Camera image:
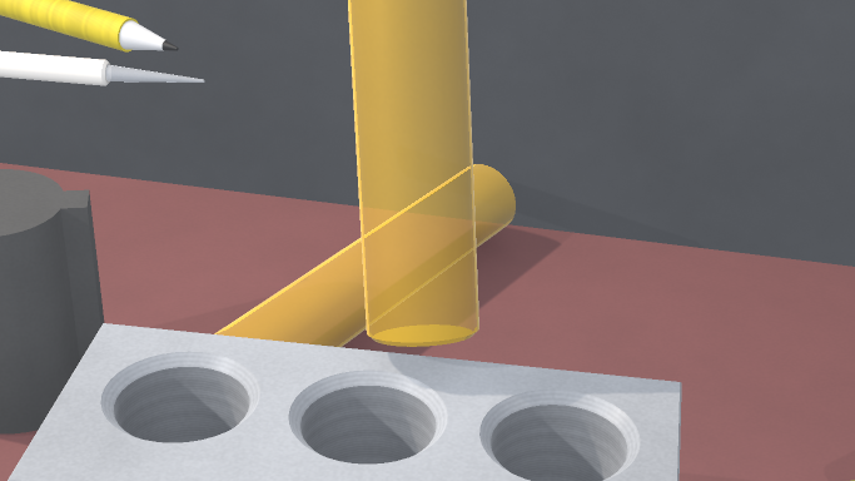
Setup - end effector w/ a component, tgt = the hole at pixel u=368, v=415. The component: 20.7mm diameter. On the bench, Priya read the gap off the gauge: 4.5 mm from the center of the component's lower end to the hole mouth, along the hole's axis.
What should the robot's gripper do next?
Tilt the component's upper end 4° to the right and 21° toward the viewer, pivoting on its tip. Shift the component 0.96 cm to the left and 1.87 cm toward the viewer. Then guide it straight in.
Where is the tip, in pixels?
(423, 335)
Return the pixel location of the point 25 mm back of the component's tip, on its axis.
(416, 199)
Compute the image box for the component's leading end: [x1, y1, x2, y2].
[372, 324, 474, 346]
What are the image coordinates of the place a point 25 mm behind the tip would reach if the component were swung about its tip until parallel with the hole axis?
(426, 215)
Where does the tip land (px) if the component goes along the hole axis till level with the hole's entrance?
(422, 355)
